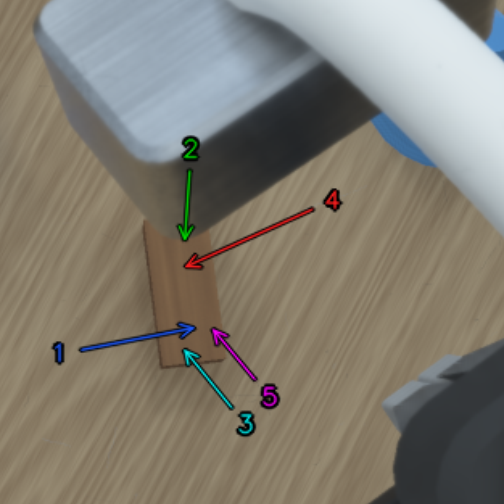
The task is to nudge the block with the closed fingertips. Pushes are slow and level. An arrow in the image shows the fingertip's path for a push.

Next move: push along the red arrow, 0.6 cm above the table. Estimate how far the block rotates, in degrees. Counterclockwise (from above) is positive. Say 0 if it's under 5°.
31
